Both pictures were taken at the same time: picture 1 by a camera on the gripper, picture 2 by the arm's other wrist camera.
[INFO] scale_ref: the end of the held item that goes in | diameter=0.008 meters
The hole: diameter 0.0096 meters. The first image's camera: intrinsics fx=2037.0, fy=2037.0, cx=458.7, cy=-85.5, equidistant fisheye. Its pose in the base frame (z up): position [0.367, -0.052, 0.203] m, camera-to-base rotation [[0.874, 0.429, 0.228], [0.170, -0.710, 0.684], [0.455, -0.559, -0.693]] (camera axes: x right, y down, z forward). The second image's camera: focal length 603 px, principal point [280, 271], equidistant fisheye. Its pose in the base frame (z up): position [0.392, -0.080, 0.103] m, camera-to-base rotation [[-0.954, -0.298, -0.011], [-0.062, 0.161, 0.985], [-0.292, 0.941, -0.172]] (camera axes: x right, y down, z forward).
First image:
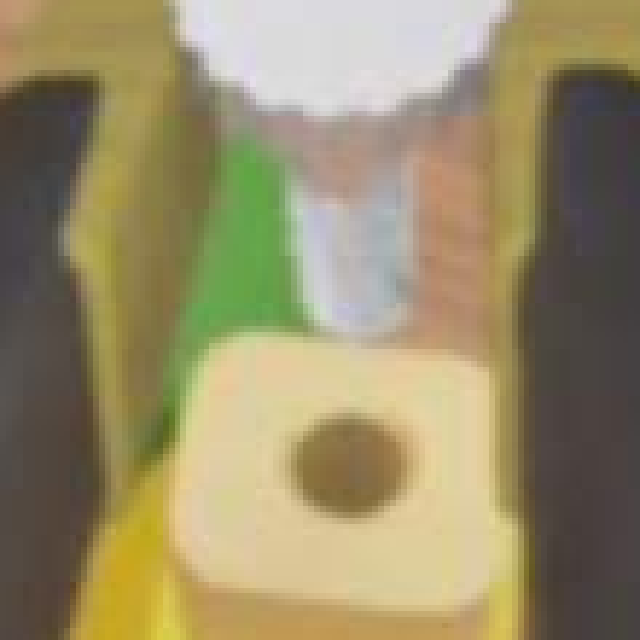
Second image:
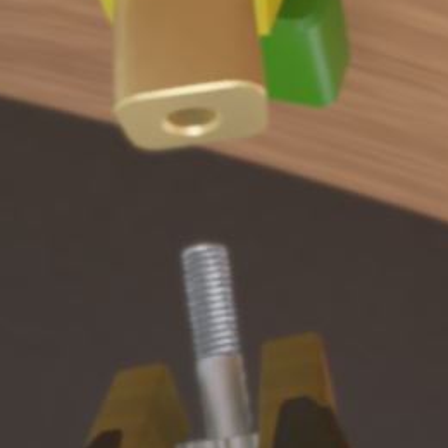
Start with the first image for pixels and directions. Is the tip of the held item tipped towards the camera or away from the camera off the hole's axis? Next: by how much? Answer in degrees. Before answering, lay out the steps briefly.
Tip at [355, 293]
30 mm back along its center line: [342, 54]
If it were straight, that would be at [366, 35]
The difference has a component of 18.7 px towards the camera
At about 13.36 px/mm, that's 18.7 / 13.36 = 1.4 mm
Its rear end leans asin(1.4 / 30) = 3° that way, so its tip points away from the camera
So: 3° away

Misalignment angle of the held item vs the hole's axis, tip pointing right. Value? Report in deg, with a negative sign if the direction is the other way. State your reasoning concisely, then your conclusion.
Tip at [355, 293]
30 mm back along its center line: [342, 54]
If it were straight, that would be at [366, 35]
The difference has a component of 22.5 px left
At about 16.88 px/mm, that's 22.5 / 16.88 = 1.3 mm
Its rear end leans asin(1.3 / 30) = 2° that way, so its tip points right
So: +2
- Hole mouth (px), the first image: [349, 458]
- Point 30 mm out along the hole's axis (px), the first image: [357, 268]
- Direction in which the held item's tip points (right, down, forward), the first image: [-0.02, 0.63, 0.78]
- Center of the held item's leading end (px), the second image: [204, 251]
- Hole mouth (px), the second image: [192, 121]
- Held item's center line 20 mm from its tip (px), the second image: [219, 363]
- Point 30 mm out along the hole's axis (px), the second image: [205, 278]
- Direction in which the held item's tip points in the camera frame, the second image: [-0.15, -0.96, 0.24]
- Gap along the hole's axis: 24.8 mm
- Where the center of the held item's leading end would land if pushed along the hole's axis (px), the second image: [193, 124]
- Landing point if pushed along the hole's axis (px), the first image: [349, 447]

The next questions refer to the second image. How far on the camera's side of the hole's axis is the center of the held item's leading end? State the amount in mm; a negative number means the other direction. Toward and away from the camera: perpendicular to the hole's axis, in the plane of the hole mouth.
-1.0

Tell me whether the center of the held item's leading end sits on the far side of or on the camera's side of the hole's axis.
Far side

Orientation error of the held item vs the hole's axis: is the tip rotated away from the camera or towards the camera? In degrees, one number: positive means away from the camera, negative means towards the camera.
+3

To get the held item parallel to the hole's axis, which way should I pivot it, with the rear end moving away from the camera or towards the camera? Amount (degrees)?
3° away
